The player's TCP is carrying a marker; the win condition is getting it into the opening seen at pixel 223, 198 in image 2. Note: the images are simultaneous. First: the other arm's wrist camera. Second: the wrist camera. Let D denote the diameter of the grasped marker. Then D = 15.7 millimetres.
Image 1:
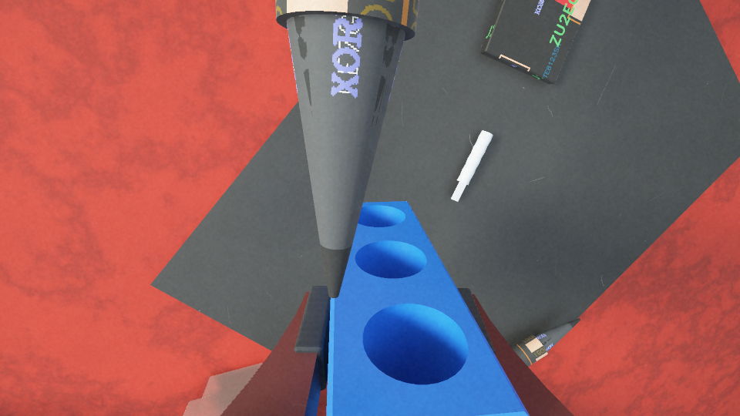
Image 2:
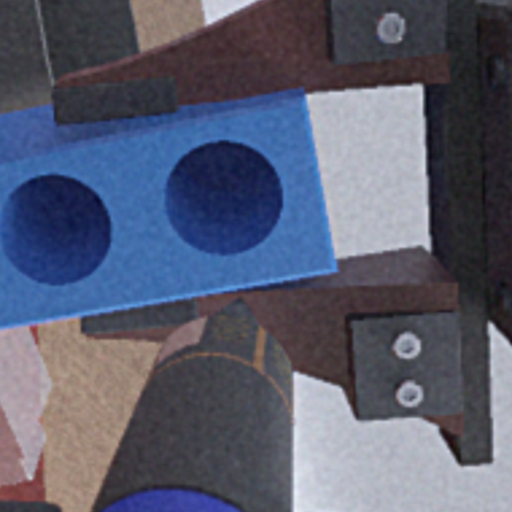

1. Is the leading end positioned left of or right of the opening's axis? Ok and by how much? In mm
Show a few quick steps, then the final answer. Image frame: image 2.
Leading end at x=239, y=302, opening at x=223, y=198
Gap along the axis ≈ 9.6 mm
Pushed straight in, it lands at x=239, y=282
Its miss has a component of 15.3 px right
Scale that way ≈ 6.75 px/mm
Offset = 15.3 / 6.75 = 2.3 mm
=> Right, 2.3 mm
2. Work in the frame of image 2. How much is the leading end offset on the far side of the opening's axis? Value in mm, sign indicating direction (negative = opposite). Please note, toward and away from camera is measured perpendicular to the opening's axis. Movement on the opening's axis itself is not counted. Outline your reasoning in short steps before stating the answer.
Image 2: leading end at x=239, y=302, opening at x=223, y=198
Image 1: leading end at x=333, y=295, opening at x=414, y=337
Let g be the gap along the axis, d the offset away from image 2's camera, and s the offset to the right in image 2
s ≈ 2.3 mm
In image 2 it looks 14.7 mm out along the axis: 0.23 g + 0.97 d - 0.03 s = 14.7
In image 1 it looks 4.4 mm out along the axis: 0.71 g - 0.07 d - 0.7 s = 4.4
Solving: g = 9.7 mm, d = 12.9 mm
=> 12.9
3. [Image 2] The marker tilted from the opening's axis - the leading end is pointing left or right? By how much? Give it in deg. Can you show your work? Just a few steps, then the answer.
Leading end at x=239, y=302
50 mm back along its center line: x=212, y=430
If it were straight, that would be at x=244, y=466
The difference has a component of 31.9 px left
At about 10.32 px/mm, that's 31.9 / 10.32 = 3.1 mm
Its back end leans asin(3.1 / 50) = 4° that way, so its leading end points right
=> Right, 4°
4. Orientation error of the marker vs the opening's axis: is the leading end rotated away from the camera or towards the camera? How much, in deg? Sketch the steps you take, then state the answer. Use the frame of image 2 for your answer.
If it were straight, the marker would be seen about 19° from end-on
It's seen about 15° from end-on
Its back end leans 19 - 15 = 4° towards the camera, so its leading end points away from the camera
=> Away, 4°
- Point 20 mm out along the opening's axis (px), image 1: x=422, y=232
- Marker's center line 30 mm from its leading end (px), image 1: x=344, y=86
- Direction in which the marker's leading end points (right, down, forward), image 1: [-0.08, 0.94, 0.33]
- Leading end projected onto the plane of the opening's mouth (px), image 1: x=336, y=342
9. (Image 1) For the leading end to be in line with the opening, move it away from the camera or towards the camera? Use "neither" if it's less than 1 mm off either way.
Away
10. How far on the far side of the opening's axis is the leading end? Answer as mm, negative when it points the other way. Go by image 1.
-1.4
